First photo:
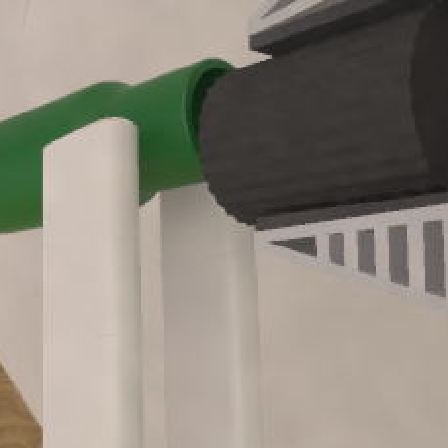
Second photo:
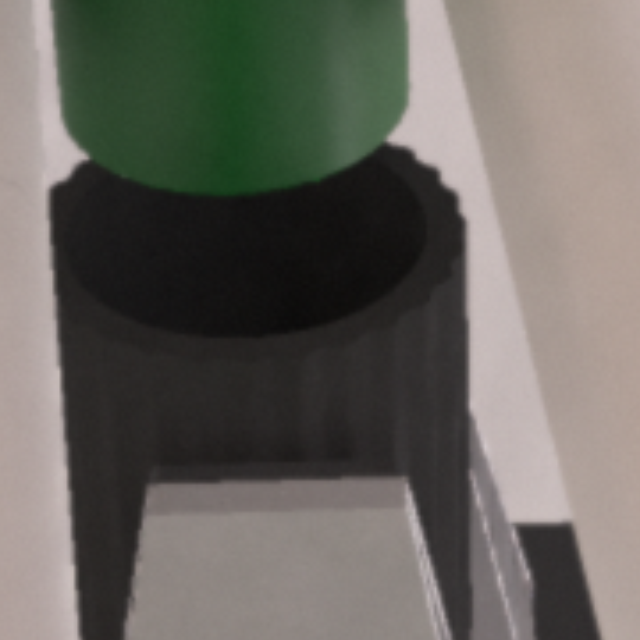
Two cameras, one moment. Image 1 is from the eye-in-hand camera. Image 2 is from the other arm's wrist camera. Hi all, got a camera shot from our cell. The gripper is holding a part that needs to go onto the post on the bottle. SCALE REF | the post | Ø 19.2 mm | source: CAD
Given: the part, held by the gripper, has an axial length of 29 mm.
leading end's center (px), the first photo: (248, 148)
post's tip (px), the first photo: (223, 117)
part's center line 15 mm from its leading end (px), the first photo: (345, 126)
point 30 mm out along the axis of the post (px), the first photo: (429, 58)
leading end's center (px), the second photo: (245, 230)
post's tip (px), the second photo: (234, 101)
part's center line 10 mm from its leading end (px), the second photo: (253, 379)
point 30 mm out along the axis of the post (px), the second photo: (260, 526)
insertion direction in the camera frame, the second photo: [-0.06, -0.85, -0.52]
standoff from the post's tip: 4.5 mm
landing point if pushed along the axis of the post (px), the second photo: (241, 160)
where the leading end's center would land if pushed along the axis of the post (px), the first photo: (223, 154)
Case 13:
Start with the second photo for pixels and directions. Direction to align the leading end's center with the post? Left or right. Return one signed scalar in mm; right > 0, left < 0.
-0.1
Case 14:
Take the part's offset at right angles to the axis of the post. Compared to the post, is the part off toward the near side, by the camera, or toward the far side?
Toward the near side, 6.0 mm.
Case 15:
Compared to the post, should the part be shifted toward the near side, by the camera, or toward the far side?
Toward the far side, 6.0 mm.
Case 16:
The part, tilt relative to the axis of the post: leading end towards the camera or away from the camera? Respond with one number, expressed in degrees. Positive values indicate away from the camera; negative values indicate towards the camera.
0
